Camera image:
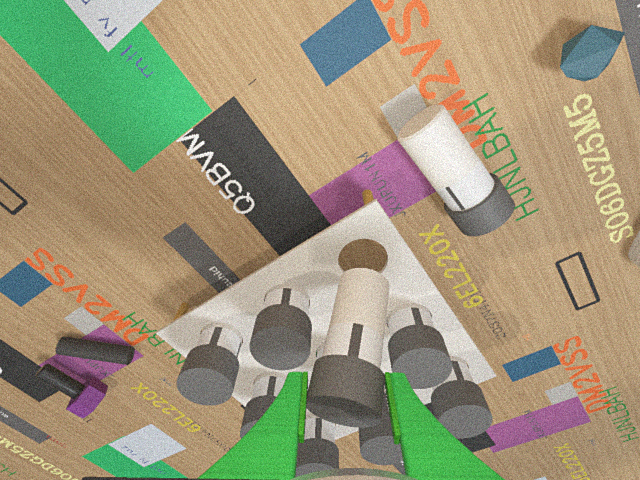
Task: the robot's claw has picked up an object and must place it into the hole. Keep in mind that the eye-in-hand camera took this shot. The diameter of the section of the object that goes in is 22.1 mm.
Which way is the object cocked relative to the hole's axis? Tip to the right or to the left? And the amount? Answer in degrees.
right, 13.7°

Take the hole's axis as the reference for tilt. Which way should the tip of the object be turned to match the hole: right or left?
Left

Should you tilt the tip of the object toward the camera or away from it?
away

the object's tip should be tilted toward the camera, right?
no

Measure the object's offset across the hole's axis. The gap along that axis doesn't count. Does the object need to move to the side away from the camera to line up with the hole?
No

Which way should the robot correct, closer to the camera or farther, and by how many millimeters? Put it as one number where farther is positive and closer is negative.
-3 mm
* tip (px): [364, 282]
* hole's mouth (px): [363, 260]
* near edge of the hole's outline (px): [360, 238]
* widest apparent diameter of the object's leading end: 45 px
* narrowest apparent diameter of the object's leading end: 27 px
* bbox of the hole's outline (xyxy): [338, 238, 387, 280]
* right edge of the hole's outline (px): [387, 257]
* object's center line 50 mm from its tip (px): [345, 393]
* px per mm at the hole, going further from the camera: 1.8
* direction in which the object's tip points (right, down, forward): [0.21, -0.71, 0.67]
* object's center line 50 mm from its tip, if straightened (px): [376, 373]
